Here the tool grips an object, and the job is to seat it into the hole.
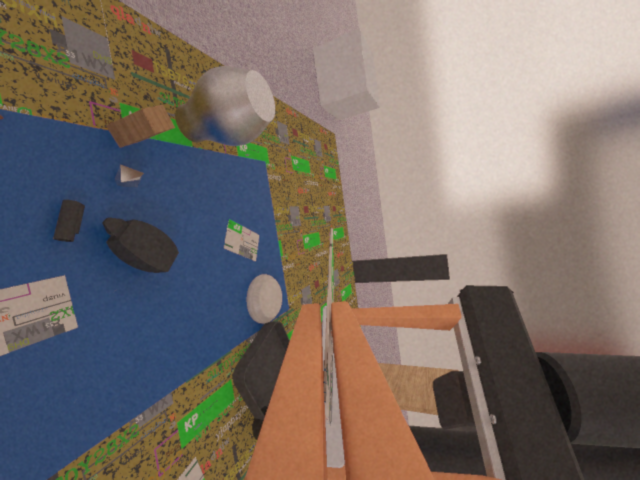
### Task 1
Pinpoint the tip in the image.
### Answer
(331, 367)
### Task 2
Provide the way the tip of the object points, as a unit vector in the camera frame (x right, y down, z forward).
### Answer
[0.04, 0.60, 0.80]
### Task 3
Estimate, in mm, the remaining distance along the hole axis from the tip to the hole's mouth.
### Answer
Can't tell exactly when looking along the axis: roughly 11 to 31 mm. A look from the side would settle it.
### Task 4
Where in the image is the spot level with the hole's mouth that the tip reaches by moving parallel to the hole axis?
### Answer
(331, 378)
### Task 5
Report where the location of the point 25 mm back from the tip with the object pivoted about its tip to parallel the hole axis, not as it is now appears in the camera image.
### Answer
(331, 355)
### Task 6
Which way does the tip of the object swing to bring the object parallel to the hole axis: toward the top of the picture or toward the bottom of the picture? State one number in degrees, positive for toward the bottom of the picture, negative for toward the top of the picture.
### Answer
0
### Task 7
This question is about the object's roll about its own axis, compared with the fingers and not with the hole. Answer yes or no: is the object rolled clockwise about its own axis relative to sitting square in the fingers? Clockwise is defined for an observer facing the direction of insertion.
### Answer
yes
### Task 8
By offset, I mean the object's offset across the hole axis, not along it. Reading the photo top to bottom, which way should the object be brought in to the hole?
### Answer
Toward the top
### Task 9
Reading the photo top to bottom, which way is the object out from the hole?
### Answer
Toward the bottom
